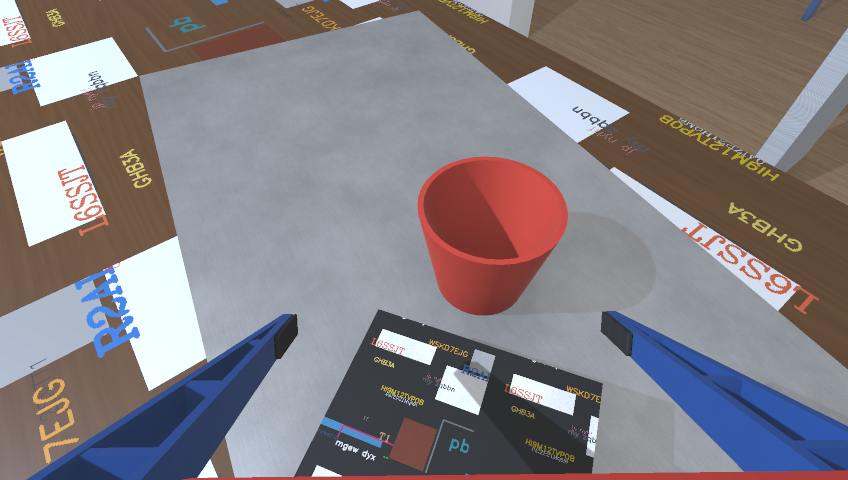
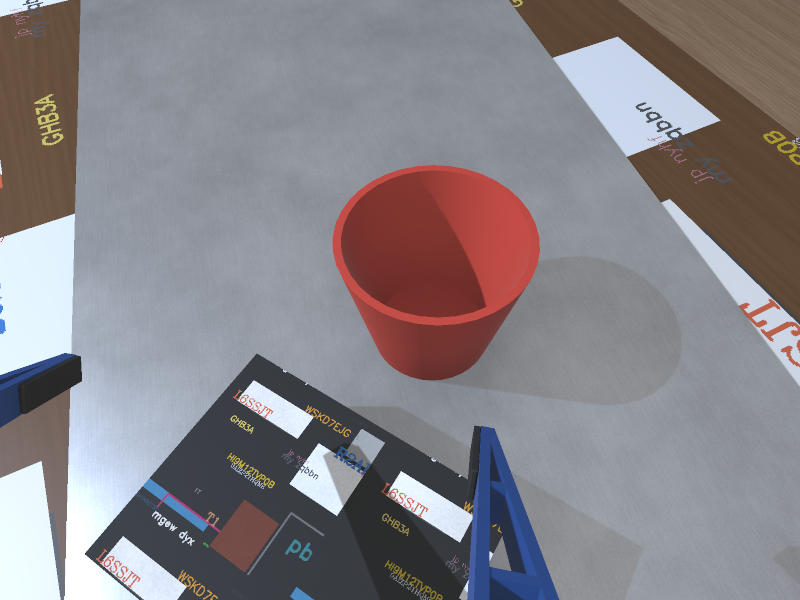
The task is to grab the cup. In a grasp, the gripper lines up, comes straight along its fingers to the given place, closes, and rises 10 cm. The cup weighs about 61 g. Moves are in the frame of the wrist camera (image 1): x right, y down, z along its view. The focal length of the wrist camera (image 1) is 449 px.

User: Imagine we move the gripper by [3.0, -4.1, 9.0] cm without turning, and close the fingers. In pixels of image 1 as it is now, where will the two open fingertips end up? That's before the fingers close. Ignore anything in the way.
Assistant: [396, 220] and [591, 218]

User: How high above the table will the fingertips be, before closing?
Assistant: 7.2 cm

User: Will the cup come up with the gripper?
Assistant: Yes

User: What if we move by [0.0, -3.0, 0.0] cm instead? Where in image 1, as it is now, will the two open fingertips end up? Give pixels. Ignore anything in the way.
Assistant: [297, 241] and [600, 238]

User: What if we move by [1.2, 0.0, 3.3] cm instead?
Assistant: [347, 309] and [599, 307]

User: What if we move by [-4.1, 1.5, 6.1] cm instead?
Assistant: [249, 330] and [470, 328]

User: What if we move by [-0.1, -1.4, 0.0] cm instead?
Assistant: [295, 284] and [598, 281]
